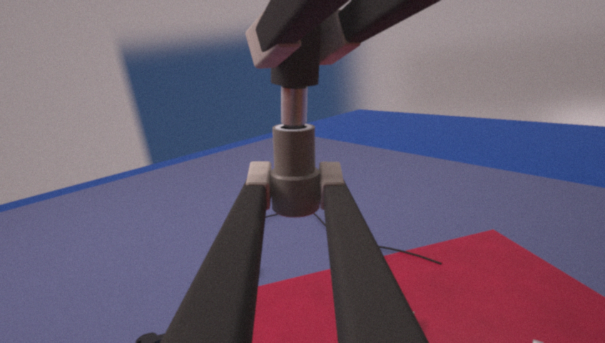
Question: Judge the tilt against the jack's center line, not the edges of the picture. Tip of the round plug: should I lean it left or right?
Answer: Right.
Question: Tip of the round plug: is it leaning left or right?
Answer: Left.
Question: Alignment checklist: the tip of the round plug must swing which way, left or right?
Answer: right
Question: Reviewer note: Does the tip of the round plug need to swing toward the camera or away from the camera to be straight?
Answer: The tip needs to swing 4.8° toward the camera.
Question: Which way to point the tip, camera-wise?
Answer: Toward the camera.
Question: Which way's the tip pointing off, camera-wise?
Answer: Away from the camera.
